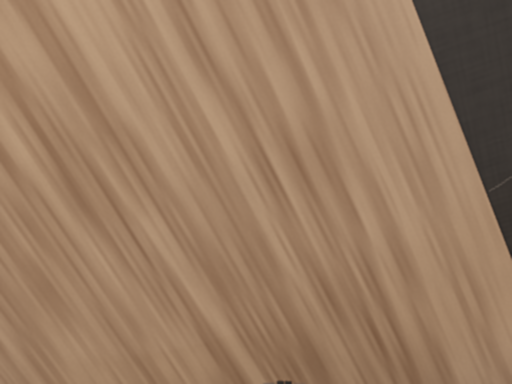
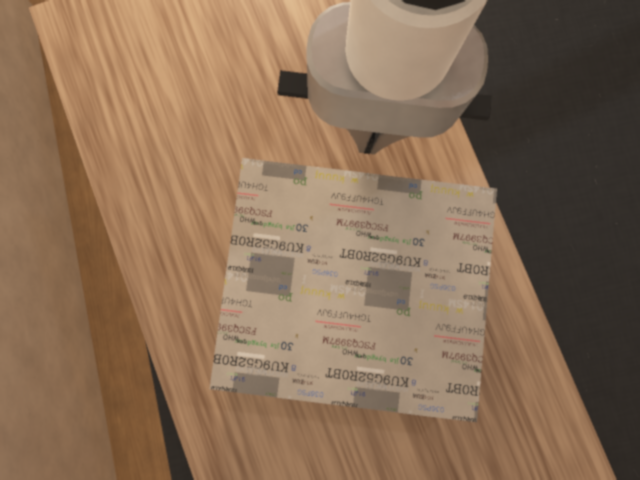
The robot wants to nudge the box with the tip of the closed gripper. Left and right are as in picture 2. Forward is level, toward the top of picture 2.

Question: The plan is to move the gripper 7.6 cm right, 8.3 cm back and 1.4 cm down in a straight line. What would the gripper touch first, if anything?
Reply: The box
